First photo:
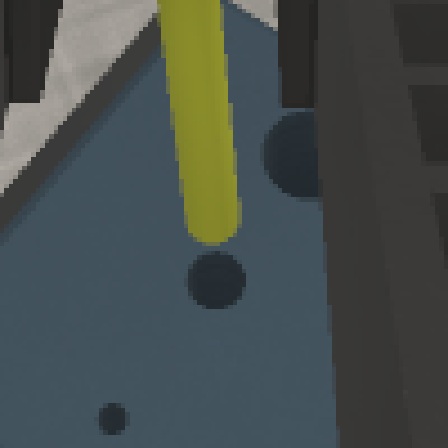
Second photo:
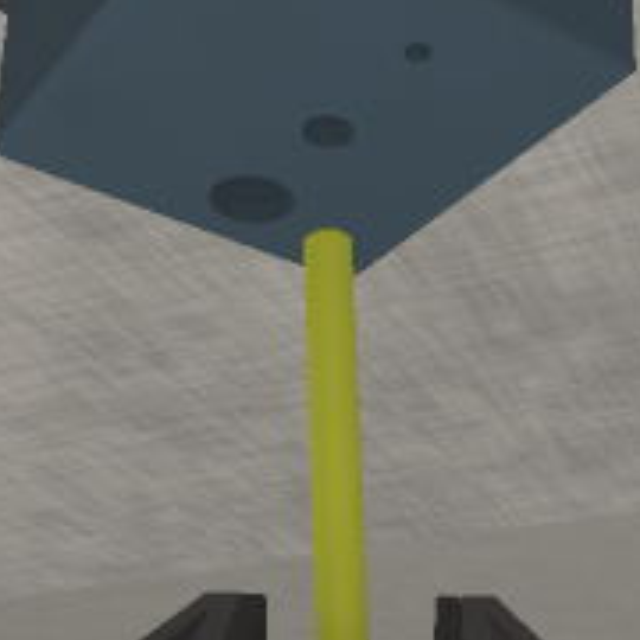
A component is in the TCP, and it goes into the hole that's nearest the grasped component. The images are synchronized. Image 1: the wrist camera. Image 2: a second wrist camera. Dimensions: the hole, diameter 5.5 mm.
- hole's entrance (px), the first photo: (216, 280)
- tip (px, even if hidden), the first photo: (213, 223)
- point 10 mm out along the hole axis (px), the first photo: (216, 232)
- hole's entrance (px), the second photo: (328, 132)
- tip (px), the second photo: (327, 235)
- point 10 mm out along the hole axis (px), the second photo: (325, 217)
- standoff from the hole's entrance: 12 mm
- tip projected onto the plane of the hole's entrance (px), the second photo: (331, 131)
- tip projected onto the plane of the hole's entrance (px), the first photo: (213, 282)

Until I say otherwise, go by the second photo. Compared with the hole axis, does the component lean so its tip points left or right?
left

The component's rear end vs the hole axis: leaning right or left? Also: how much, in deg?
4 deg right

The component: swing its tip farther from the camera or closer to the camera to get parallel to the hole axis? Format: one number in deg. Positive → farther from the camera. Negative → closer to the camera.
+5

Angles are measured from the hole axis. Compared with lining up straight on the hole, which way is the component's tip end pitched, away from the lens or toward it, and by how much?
Toward the lens, 5°

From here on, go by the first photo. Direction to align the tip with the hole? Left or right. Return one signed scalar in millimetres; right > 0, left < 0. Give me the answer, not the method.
0
